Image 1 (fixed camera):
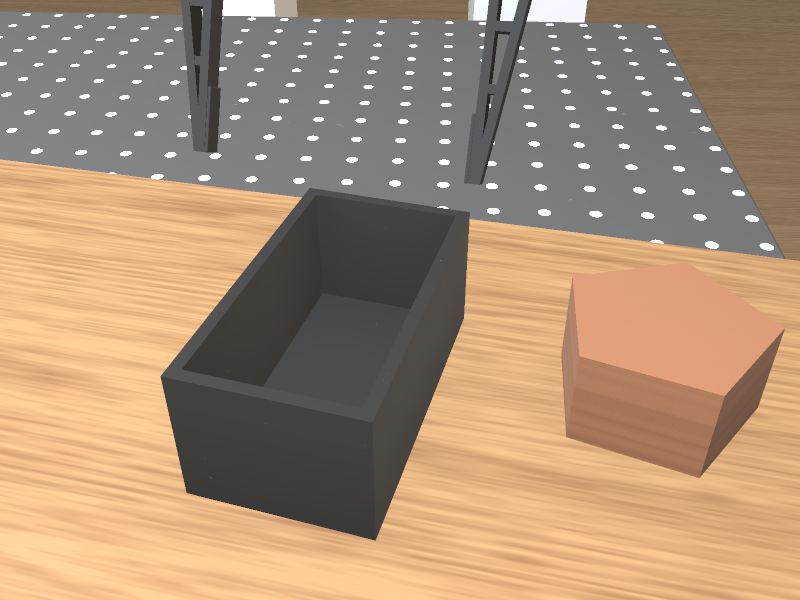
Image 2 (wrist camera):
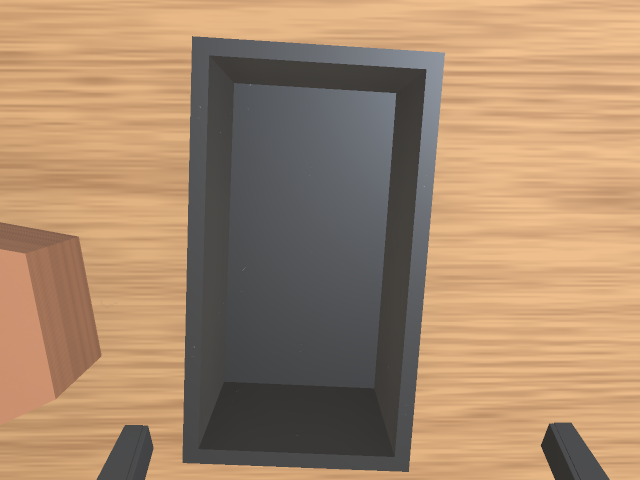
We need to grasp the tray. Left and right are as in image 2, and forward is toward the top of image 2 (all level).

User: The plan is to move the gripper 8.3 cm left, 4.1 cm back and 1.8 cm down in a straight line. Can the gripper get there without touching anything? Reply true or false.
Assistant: true
